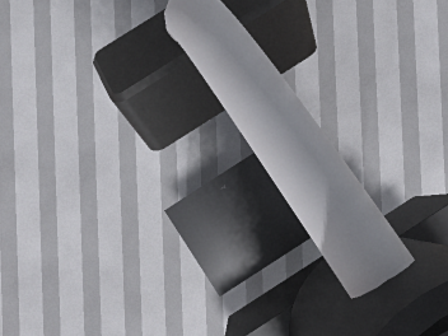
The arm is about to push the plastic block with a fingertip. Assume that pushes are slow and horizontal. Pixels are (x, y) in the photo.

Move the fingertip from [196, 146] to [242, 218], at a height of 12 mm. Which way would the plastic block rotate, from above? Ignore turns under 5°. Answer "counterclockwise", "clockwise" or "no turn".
no turn
